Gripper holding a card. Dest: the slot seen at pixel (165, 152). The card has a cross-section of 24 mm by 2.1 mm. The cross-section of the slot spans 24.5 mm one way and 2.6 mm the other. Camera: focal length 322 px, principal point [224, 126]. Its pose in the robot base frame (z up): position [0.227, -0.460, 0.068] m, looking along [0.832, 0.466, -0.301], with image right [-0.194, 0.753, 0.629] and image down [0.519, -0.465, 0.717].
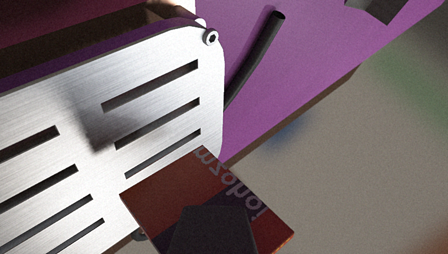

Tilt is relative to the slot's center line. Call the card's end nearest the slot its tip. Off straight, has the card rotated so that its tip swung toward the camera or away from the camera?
Away from the camera
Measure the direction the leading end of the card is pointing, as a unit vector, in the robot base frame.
[0.29, 0.02, -0.96]
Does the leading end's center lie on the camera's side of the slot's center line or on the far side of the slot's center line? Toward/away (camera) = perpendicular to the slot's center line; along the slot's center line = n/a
Camera's side
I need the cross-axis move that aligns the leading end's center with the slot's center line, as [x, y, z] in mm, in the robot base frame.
[4.0, 5.0, 1.1]
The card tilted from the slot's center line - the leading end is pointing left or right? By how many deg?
0 deg
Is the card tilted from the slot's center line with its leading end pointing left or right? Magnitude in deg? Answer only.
0 deg
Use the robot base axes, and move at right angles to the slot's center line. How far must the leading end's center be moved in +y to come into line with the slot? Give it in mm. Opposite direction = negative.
5.0
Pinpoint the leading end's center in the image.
[163, 169]
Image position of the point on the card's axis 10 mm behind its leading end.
[187, 196]
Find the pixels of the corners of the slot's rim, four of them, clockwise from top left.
[124, 173], [200, 128], [200, 134], [126, 179]
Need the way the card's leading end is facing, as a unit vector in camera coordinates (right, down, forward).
[-0.64, -0.55, 0.54]
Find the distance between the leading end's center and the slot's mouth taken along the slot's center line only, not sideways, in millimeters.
7.4 mm
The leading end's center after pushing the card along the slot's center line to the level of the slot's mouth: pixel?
[147, 152]
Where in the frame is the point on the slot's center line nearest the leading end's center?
[181, 169]
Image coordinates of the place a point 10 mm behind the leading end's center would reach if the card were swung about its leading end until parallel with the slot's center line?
[187, 196]
